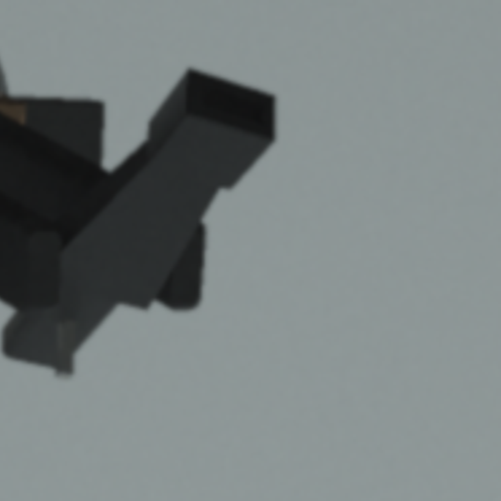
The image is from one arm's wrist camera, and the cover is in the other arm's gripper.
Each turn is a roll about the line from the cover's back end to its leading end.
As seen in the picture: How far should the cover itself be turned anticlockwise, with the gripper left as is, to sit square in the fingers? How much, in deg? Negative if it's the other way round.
15
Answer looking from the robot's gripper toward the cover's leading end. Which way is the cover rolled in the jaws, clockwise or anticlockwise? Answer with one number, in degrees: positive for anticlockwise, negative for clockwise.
15
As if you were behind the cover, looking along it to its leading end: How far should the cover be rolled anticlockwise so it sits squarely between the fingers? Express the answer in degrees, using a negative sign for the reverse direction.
-15
